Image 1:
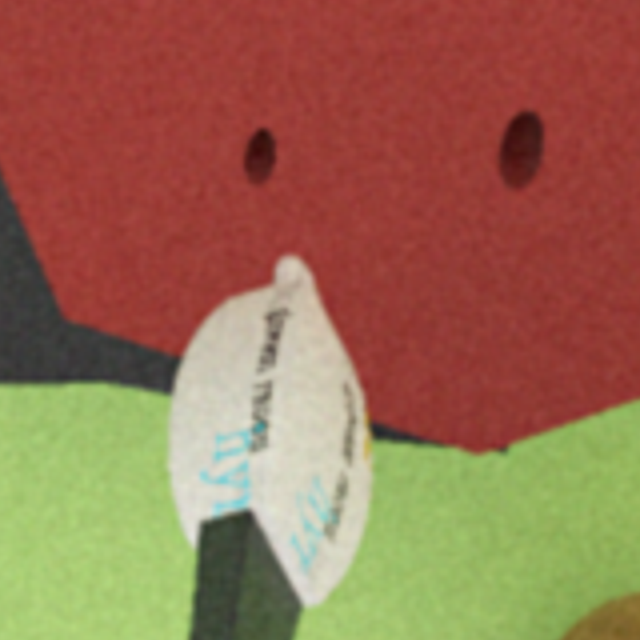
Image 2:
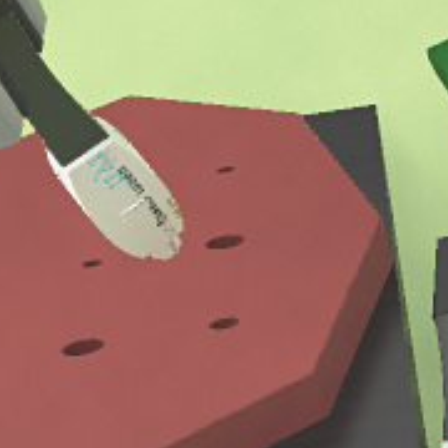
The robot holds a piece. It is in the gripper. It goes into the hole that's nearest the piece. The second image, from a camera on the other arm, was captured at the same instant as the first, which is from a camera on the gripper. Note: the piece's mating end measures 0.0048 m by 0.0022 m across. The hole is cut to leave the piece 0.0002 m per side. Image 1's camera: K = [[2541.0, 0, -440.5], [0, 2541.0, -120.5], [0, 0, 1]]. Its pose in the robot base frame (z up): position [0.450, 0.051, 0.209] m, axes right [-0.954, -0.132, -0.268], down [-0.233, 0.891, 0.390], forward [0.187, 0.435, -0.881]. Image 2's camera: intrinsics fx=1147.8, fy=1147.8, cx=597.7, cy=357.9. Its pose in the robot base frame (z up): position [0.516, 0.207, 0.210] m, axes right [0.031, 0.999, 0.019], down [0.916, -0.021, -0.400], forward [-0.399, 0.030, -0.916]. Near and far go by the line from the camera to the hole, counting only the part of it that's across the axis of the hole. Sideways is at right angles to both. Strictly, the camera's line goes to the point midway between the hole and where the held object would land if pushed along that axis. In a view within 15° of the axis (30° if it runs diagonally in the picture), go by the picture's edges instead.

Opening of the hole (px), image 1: (260, 157)
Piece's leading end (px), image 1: (299, 276)
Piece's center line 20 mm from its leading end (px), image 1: (272, 434)
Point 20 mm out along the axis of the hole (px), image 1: (332, 299)
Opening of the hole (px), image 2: (224, 323)
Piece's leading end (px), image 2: (170, 252)
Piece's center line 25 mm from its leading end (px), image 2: (106, 176)
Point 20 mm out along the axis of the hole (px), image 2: (188, 241)
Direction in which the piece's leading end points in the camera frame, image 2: [-0.01, 0.33, 0.94]
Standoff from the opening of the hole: 21 mm
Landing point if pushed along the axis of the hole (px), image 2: (210, 337)
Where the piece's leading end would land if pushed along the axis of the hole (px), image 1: (227, 130)
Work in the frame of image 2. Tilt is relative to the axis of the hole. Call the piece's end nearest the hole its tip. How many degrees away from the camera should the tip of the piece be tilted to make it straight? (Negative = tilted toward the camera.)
-18°
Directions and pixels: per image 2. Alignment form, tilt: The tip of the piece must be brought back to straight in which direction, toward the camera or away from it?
The tip must be brought back 18° toward the camera.
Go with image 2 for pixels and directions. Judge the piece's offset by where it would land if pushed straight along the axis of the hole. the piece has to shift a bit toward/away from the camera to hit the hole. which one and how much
away, 2 mm
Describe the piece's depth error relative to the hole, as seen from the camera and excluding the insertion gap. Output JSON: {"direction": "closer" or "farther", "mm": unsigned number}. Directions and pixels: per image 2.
{"direction": "closer", "mm": 2}
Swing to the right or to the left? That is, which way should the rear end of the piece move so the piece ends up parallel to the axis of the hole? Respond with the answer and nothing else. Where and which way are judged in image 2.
Right
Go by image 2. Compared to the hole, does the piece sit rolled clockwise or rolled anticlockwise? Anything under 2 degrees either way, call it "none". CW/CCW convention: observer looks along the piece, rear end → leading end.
Anticlockwise
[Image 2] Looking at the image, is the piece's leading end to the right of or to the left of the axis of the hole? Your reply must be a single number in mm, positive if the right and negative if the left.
-3
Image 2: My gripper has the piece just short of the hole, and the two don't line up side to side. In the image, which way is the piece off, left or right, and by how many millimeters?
Left, 3 mm
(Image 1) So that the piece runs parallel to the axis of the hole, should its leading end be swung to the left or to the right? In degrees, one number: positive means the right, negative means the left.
-17
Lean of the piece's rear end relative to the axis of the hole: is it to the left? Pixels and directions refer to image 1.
Yes
